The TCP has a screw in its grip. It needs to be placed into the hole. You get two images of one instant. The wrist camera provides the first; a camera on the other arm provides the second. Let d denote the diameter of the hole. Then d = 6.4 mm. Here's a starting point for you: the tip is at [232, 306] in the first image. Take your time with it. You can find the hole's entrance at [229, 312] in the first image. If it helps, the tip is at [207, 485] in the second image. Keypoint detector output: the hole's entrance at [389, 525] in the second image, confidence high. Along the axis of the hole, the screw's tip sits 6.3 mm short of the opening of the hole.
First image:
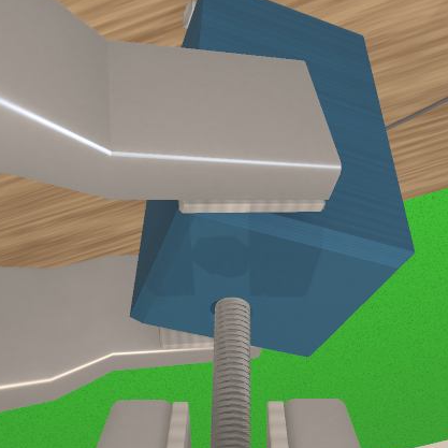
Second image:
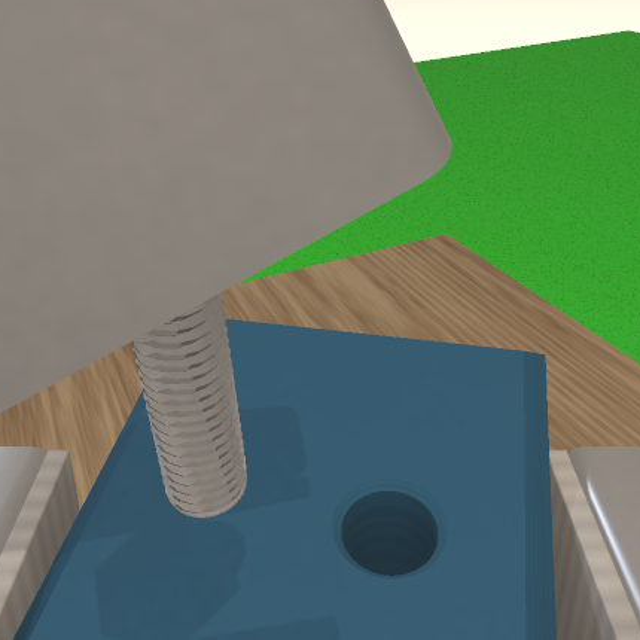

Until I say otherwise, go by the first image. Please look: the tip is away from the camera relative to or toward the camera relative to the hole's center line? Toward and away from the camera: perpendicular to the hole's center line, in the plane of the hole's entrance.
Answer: toward

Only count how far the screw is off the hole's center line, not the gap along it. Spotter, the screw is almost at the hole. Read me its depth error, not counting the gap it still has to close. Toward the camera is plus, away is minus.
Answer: +11.2 mm

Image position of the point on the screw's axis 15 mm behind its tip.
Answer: [231, 408]

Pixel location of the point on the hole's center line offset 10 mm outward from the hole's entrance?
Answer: [228, 368]

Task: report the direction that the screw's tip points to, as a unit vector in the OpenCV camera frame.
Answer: [0.02, -0.78, 0.63]

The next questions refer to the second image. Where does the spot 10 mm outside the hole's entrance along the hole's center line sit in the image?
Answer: [391, 421]

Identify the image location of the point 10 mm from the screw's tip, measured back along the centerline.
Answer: [185, 364]

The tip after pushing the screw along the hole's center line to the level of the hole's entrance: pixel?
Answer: [218, 546]

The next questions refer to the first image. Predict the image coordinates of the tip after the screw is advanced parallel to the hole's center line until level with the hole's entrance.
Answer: [233, 270]

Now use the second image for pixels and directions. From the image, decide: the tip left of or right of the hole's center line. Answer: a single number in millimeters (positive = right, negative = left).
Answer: -11.2

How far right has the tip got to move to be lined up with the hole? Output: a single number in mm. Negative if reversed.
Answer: 11.2
